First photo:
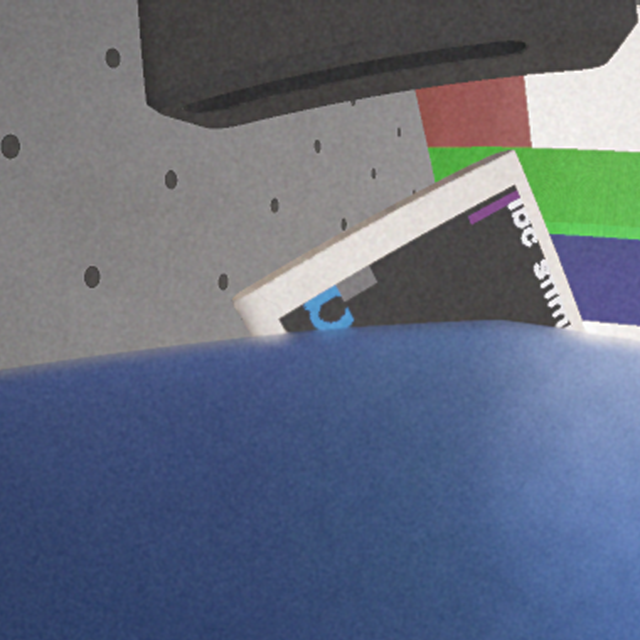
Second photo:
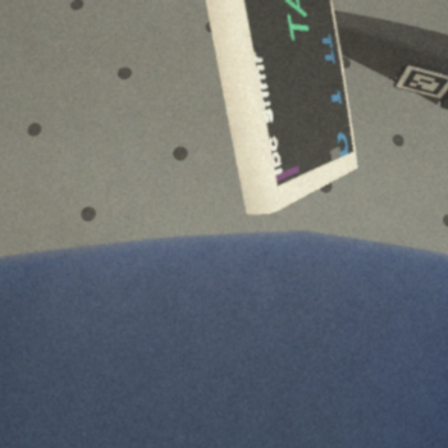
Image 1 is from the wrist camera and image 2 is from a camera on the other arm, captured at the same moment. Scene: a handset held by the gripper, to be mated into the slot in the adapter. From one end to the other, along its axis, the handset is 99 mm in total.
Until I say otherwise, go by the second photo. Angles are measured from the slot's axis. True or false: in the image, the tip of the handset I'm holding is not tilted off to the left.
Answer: True

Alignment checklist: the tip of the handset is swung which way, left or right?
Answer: right

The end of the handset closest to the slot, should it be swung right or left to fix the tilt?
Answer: It should be swung left.

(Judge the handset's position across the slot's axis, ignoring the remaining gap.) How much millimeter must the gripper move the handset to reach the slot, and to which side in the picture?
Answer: 3.2 mm to the right

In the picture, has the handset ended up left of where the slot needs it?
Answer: Yes

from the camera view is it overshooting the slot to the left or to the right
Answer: to the left

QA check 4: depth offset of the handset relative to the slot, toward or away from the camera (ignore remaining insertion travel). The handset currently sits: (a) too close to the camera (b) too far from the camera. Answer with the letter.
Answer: a

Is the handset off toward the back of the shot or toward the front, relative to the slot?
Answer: Toward the front

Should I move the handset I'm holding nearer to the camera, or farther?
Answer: I should move it farther.

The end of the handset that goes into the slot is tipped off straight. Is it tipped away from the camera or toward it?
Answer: away

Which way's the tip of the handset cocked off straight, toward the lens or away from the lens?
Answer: Away
